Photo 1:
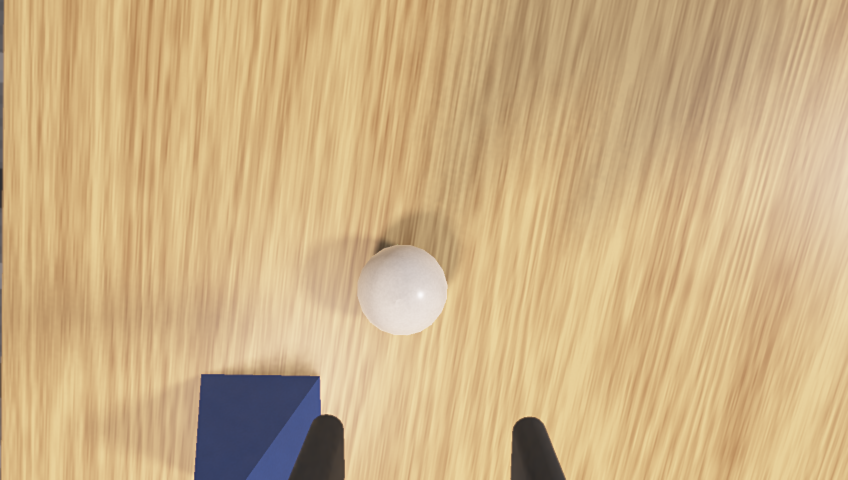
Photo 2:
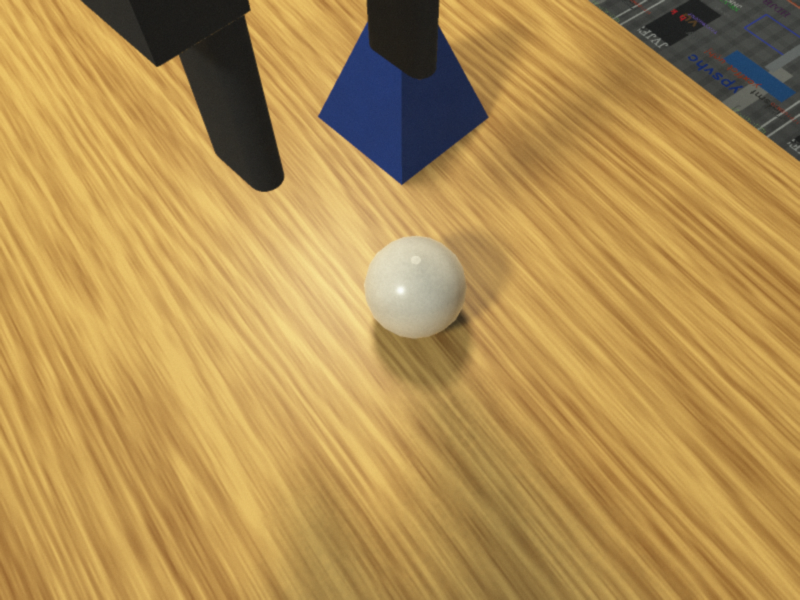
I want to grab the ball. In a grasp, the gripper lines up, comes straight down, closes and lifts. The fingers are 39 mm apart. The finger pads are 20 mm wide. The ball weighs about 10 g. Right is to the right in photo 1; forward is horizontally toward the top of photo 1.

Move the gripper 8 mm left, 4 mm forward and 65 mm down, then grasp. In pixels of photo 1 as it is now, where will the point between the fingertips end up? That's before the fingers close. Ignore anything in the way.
[404, 335]

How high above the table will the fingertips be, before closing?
22 mm

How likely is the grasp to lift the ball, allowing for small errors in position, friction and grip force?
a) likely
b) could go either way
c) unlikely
c
